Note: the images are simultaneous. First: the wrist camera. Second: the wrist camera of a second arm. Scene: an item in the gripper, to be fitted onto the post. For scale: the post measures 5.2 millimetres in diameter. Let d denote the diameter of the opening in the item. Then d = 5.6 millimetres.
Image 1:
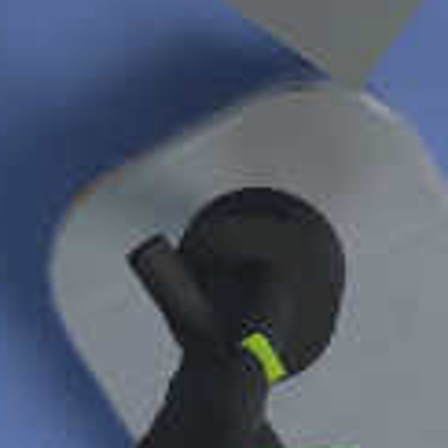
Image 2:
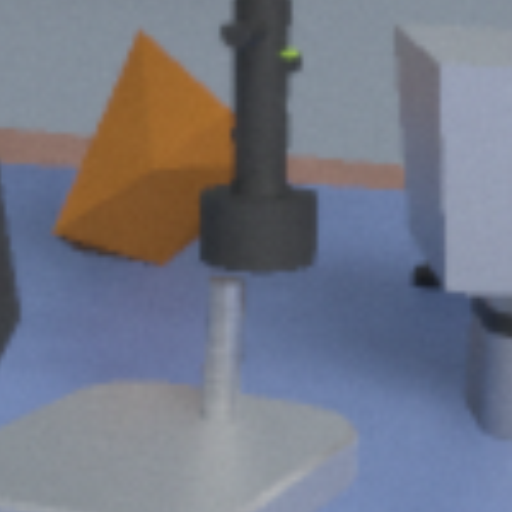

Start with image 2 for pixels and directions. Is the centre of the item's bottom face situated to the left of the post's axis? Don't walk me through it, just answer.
no

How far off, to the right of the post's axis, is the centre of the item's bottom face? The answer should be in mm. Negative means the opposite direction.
4.0

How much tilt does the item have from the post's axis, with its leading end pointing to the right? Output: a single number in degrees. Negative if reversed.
2

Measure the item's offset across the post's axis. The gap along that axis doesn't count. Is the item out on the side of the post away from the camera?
Yes

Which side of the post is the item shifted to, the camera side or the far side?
The far side, 0.9 mm.

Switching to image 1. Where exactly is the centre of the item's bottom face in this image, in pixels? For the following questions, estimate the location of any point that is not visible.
[261, 269]

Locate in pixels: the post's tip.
[246, 299]

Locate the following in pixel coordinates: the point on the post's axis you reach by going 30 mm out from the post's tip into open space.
[215, 407]

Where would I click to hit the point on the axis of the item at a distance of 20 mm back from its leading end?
[236, 342]

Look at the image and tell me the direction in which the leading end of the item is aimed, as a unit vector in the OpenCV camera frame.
[0.03, -0.44, 0.90]

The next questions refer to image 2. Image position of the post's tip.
[227, 280]

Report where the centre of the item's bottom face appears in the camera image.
[258, 261]

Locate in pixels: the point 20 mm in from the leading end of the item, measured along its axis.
[260, 116]

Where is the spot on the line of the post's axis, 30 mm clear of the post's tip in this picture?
[239, 61]

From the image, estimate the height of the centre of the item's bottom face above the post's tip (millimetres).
2.7

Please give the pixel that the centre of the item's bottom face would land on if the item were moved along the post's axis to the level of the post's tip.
[257, 280]

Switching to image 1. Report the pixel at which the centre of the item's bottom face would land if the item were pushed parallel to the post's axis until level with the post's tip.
[264, 261]
